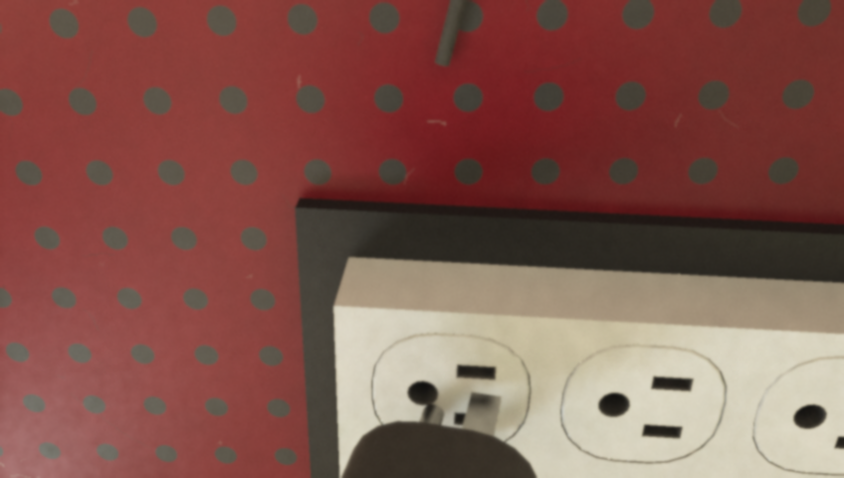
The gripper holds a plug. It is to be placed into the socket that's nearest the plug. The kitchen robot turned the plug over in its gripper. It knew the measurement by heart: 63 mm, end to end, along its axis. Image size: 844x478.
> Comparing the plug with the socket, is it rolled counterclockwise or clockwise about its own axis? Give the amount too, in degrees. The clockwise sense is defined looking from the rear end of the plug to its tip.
0°
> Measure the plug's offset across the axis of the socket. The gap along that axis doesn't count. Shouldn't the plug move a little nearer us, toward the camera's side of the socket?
Yes
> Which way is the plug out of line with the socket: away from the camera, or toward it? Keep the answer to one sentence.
It is out of line away from the camera.
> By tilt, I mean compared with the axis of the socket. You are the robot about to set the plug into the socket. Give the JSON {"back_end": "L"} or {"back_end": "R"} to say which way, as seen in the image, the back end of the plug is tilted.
{"back_end": "L"}
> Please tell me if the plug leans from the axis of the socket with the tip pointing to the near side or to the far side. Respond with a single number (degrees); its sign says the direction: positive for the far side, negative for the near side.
1
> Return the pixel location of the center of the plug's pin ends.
x=461, y=416
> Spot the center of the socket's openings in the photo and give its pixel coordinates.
x=450, y=394
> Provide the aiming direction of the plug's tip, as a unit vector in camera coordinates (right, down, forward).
[0.21, -0.45, 0.87]
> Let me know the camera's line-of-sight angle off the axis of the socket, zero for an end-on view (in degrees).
39°
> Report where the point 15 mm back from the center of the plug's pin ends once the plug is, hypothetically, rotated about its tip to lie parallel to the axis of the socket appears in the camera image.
x=458, y=465
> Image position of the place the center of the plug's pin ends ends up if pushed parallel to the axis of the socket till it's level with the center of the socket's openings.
x=461, y=412
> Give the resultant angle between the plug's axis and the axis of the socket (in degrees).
8°
